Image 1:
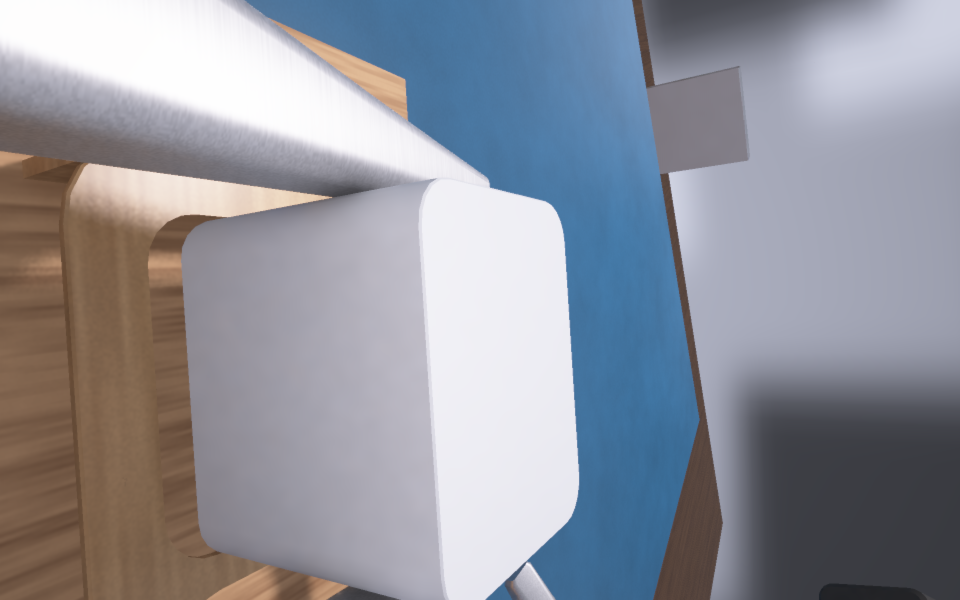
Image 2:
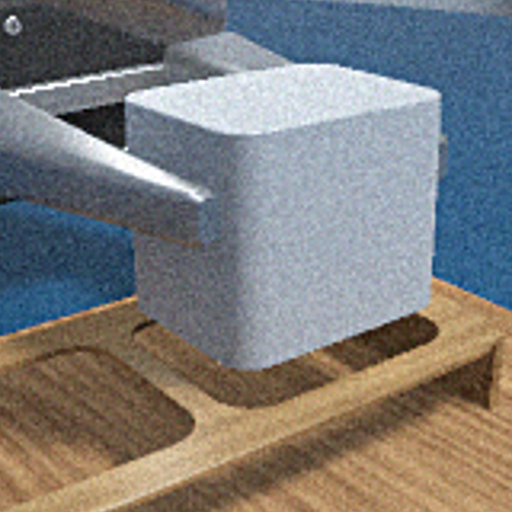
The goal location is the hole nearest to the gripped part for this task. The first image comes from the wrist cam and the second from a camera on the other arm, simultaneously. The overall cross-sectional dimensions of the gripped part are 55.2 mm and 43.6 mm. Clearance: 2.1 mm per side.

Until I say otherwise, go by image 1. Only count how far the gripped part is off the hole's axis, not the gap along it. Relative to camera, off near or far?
Near
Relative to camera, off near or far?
Near
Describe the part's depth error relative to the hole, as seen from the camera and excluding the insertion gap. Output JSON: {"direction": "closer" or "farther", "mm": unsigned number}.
{"direction": "closer", "mm": 0.9}
